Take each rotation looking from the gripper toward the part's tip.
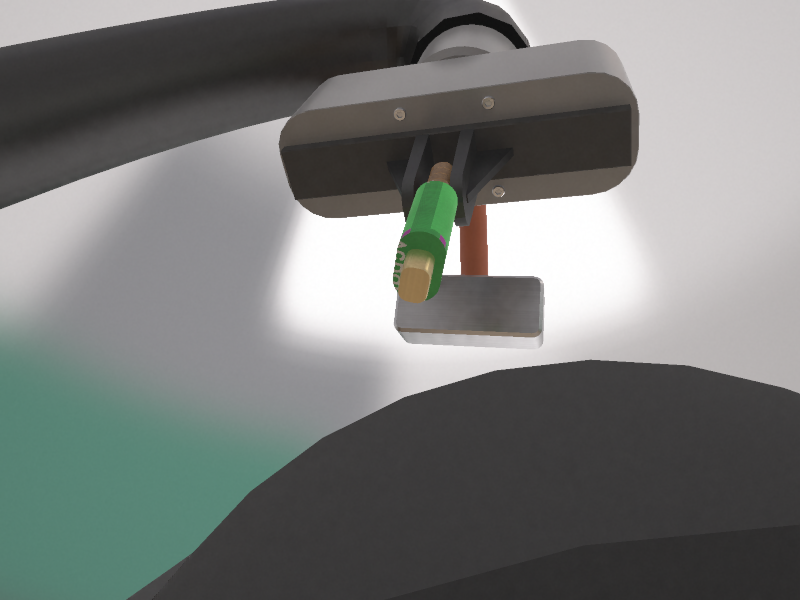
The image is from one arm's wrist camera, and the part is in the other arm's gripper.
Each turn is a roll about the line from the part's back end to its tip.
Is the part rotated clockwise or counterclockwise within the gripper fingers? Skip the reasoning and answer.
counterclockwise
